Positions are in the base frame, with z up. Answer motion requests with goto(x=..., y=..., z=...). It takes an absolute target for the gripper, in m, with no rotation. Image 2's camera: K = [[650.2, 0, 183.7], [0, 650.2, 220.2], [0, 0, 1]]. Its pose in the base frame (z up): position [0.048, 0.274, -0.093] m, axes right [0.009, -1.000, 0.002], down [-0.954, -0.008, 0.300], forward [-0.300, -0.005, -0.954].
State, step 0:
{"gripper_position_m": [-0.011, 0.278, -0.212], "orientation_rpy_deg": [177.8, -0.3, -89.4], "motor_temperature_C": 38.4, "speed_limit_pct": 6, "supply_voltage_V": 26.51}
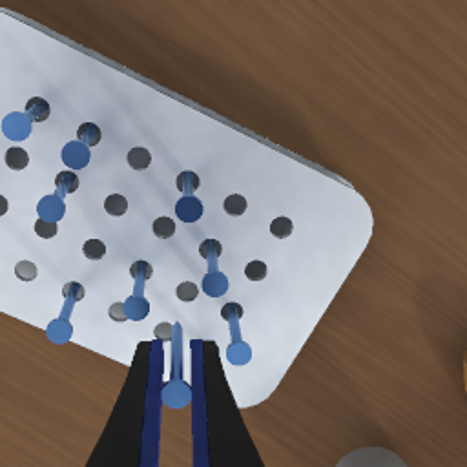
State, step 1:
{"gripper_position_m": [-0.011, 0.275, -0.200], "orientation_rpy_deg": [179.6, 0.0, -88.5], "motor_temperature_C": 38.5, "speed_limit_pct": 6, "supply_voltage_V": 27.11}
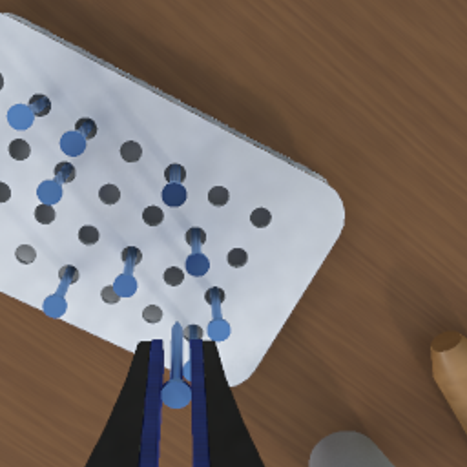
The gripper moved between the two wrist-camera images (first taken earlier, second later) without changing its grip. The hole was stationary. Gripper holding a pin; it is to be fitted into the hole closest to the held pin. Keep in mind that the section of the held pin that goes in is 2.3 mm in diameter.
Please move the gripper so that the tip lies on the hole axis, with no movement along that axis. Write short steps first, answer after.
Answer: Now at [-0.011, 0.275, -0.200]
Move by [0.001, 0.001, 0.000]
x: -0.011 + 0.001 = -0.010
y: 0.275 + 0.001 = 0.276
z: -0.200 + 0.000 = -0.200
Answer: goto(x=-0.010, y=0.276, z=-0.200)

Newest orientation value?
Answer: [179.6, 0.0, -88.5]

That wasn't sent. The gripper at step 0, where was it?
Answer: [-0.011, 0.278, -0.212]
